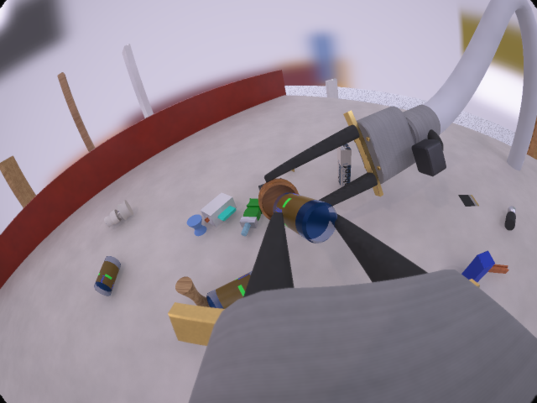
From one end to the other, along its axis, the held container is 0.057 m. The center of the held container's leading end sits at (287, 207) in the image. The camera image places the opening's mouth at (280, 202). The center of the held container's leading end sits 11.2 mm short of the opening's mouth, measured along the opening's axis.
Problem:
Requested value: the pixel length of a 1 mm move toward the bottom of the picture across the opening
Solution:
1.0
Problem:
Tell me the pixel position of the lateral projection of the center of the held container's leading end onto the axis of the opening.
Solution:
(281, 205)
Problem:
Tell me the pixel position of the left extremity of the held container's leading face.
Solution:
(274, 208)
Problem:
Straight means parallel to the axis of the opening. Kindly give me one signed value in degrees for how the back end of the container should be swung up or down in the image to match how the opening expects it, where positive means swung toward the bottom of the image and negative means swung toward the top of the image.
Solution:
+3°
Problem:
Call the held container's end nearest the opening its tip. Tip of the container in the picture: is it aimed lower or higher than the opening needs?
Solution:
lower
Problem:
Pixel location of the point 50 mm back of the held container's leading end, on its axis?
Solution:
(316, 221)
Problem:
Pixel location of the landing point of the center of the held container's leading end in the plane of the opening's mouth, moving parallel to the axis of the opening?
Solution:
(285, 204)
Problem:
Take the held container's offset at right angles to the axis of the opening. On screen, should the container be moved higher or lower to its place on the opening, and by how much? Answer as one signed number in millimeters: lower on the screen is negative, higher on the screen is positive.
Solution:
+2.1 mm
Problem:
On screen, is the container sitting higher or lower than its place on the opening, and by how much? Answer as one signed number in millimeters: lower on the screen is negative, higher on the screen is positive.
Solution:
-2.1 mm
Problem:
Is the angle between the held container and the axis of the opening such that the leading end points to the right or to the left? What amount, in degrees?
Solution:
Left, 17 degrees
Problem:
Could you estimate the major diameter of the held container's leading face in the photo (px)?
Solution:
27 px
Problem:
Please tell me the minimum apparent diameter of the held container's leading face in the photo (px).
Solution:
24 px
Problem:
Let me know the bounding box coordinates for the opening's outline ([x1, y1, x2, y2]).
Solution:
[262, 184, 298, 220]
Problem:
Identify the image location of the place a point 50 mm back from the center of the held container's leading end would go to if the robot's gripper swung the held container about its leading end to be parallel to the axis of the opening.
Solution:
(296, 226)
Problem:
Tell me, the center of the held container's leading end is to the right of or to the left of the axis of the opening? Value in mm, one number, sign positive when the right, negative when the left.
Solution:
5.2
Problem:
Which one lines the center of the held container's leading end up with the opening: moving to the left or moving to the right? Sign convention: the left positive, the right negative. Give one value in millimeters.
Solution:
5.2
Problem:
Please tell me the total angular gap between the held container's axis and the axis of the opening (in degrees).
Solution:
17 degrees
